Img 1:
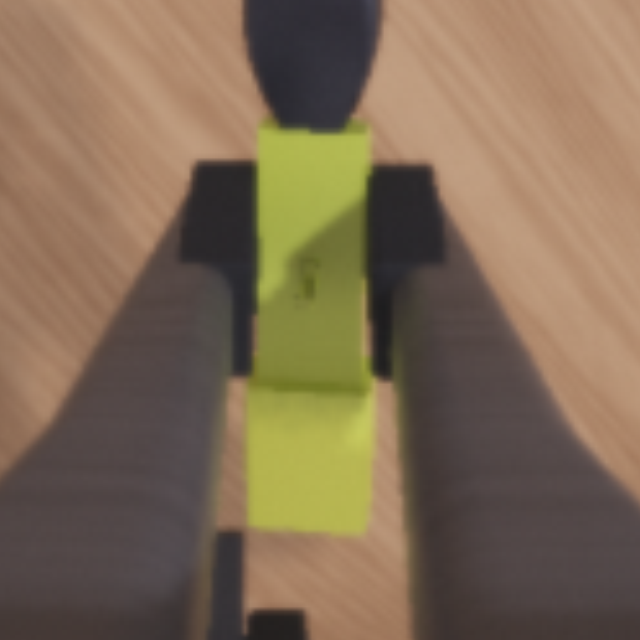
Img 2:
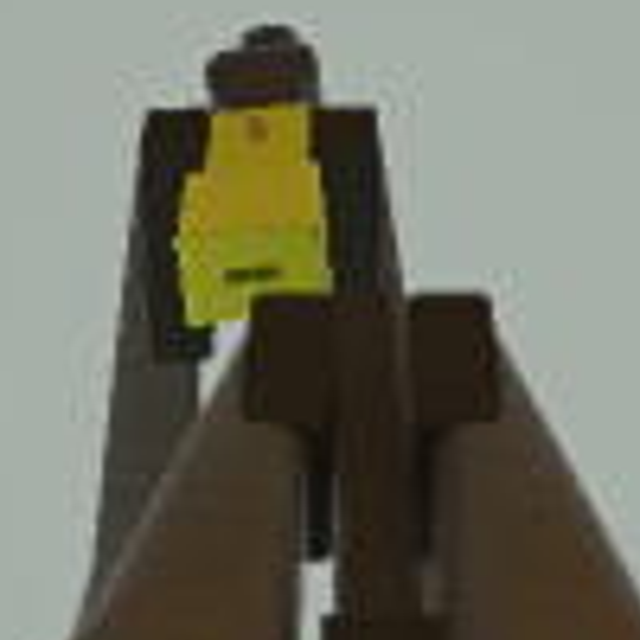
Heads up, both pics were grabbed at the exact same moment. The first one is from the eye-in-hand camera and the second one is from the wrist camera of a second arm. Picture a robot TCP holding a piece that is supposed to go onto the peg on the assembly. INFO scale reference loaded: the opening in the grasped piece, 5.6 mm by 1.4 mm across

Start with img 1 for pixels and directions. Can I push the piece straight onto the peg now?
Not yet. Turn the piece 6.1 degrees counterclockwise, as seen from its tail end. Move the piece 10.1 mm left and 0.9 mm closer to the camera. Then slide it straight on.
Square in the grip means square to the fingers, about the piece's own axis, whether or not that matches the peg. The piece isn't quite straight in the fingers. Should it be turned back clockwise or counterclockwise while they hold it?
It should be turned back counterclockwise, 6.1 degrees.
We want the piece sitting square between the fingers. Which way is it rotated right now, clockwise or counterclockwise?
Right now it's rotated clockwise, by 6.1°.
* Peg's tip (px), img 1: [220, 532]
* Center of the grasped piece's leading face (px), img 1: [310, 510]
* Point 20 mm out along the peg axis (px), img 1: [217, 378]
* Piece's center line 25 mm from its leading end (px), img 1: [311, 312]
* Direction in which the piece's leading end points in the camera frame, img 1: [-0.01, 0.91, 0.40]
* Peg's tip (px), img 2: [362, 294]
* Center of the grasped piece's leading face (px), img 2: [253, 274]
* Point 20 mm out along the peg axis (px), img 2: [357, 220]
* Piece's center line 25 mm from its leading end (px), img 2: [258, 186]
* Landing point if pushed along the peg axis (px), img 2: [252, 284]
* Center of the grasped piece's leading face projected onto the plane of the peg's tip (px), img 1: [310, 527]
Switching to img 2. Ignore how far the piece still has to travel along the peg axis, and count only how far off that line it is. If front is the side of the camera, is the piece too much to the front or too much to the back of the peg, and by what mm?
Too much to the front, 1.1 mm.
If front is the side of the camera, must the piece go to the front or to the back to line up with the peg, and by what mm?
To the back, 1.1 mm.
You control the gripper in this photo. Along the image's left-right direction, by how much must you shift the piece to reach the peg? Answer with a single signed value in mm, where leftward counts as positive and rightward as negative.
-10.1 mm
